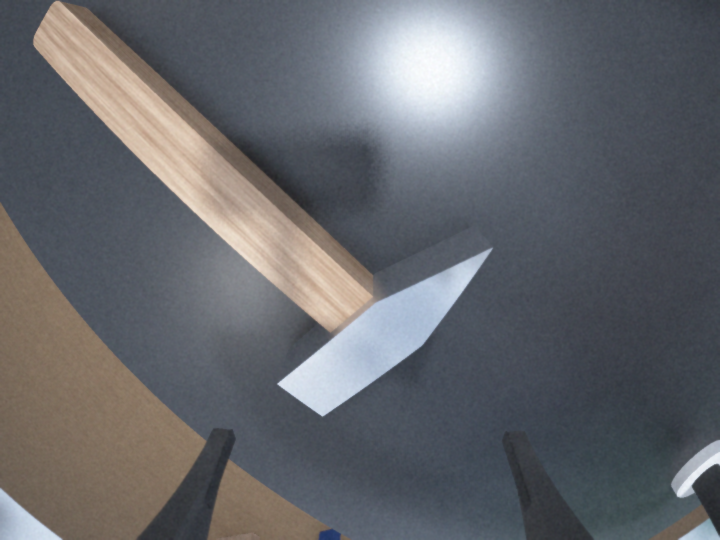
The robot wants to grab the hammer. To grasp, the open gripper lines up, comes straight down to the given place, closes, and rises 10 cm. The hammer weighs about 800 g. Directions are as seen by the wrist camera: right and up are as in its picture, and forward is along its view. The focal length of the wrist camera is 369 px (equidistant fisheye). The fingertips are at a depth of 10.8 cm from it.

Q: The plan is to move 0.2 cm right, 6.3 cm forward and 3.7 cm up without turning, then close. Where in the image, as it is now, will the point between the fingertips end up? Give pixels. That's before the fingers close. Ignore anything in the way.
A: (369, 308)

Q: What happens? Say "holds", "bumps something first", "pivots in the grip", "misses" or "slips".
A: slips

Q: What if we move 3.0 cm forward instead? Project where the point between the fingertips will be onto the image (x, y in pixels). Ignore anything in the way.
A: (367, 409)

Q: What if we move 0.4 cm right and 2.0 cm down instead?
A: (380, 492)

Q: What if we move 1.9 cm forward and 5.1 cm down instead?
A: (366, 526)

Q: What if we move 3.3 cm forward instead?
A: (366, 406)

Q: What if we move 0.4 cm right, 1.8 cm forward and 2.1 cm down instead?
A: (378, 470)

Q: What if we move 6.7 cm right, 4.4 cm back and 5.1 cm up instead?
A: (665, 285)

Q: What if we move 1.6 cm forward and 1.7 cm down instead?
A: (367, 464)

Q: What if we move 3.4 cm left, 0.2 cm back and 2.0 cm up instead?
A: (258, 384)
